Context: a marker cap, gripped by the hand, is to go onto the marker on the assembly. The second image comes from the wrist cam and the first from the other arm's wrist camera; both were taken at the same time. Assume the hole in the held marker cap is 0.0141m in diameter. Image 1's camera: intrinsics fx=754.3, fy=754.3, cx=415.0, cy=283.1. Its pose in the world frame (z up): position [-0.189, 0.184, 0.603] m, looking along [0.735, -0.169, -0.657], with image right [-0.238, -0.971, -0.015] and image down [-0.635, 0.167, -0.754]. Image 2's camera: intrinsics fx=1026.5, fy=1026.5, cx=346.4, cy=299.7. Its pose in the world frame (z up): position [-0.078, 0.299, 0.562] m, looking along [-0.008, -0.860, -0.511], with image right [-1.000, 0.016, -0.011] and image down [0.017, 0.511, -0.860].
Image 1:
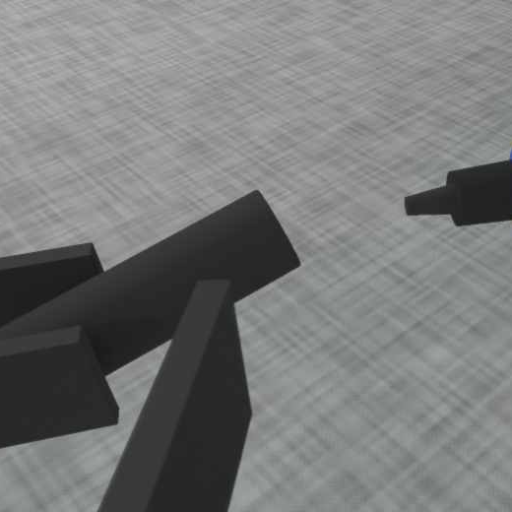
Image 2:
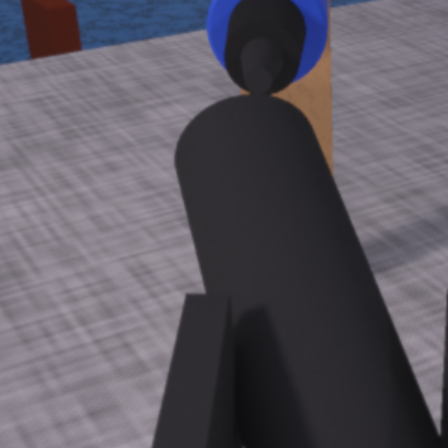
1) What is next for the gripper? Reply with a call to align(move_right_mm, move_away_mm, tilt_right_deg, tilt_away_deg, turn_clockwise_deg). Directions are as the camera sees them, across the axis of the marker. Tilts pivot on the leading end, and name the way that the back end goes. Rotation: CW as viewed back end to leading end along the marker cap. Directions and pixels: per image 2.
align(-0.1, -0.4, -17, -11, 0)
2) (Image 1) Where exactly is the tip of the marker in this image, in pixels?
(406,206)
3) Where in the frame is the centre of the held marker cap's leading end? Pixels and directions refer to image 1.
(279,227)
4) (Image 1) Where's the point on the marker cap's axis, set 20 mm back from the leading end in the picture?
(187,278)
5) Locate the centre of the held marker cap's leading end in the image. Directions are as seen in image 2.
(245,153)
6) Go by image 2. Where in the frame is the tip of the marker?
(258,80)
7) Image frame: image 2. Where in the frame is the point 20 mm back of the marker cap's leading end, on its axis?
(282,264)
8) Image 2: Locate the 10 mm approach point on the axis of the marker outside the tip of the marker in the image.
(253,105)
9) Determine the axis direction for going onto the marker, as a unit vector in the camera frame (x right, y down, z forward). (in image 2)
[-0.02, -0.51, 0.86]
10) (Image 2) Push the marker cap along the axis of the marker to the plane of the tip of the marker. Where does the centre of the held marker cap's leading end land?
(258,83)
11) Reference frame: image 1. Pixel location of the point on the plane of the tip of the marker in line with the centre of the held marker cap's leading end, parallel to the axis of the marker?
(406,208)
